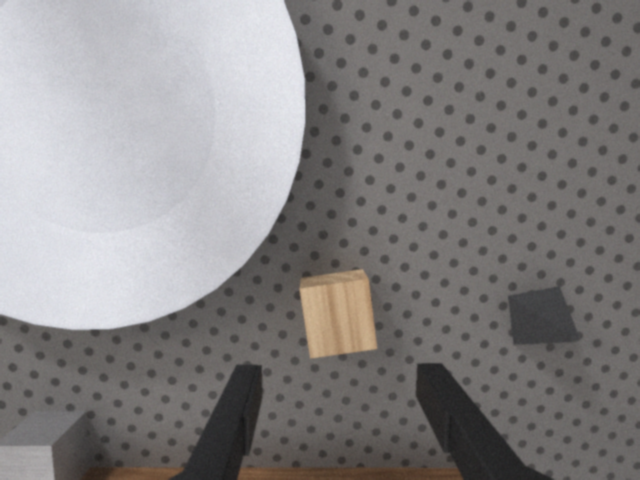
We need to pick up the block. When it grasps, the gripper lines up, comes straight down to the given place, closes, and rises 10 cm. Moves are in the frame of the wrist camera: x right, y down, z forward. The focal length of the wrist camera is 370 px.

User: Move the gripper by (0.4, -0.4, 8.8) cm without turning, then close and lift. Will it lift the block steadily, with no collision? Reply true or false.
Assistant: true

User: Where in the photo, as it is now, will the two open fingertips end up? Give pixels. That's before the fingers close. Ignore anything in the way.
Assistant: (292, 317) and (384, 316)

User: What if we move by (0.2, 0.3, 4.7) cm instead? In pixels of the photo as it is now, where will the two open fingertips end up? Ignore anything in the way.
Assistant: (282, 349) and (395, 348)

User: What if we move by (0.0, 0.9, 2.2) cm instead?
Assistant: (270, 383) and (402, 382)

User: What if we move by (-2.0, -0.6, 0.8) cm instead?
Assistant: (213, 357) and (358, 356)

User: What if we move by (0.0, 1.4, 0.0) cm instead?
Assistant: (262, 421) and (415, 419)

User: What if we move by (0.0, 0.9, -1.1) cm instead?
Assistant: (257, 421) and (424, 419)

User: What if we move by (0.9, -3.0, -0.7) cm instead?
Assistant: (284, 298) and (446, 297)
